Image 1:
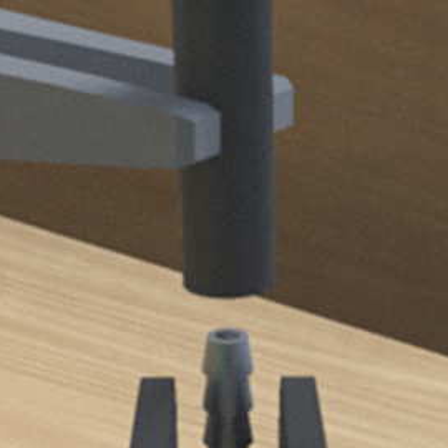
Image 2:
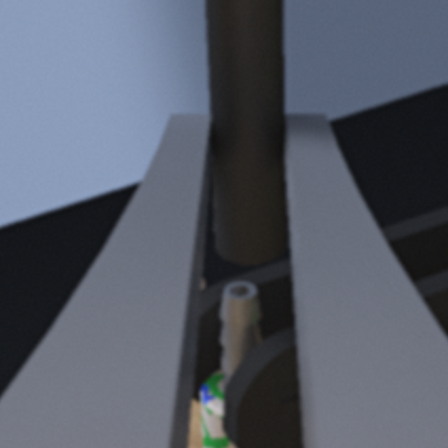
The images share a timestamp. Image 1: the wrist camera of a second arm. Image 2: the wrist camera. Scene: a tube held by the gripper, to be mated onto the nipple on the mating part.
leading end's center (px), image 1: (229, 285)
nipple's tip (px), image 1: (227, 335)
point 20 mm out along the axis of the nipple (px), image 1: (226, 172)
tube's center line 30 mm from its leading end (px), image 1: (222, 19)
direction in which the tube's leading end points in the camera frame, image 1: [0.03, 0.92, 0.38]
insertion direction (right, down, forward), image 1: [0.01, 0.91, 0.41]
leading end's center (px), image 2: (250, 246)
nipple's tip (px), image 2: (240, 290)
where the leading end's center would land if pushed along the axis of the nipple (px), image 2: (251, 285)
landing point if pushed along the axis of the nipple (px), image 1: (229, 342)
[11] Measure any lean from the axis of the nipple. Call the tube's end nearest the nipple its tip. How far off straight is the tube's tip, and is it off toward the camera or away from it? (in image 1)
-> 2°, toward the camera
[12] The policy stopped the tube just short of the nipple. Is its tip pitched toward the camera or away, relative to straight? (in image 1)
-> Its tip is pitched toward the camera.
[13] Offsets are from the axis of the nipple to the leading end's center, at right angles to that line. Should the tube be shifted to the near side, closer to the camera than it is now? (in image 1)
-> No
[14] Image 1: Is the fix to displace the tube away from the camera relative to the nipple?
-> Yes
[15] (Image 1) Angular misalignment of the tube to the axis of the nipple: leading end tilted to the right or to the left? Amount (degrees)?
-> right, 1 degree
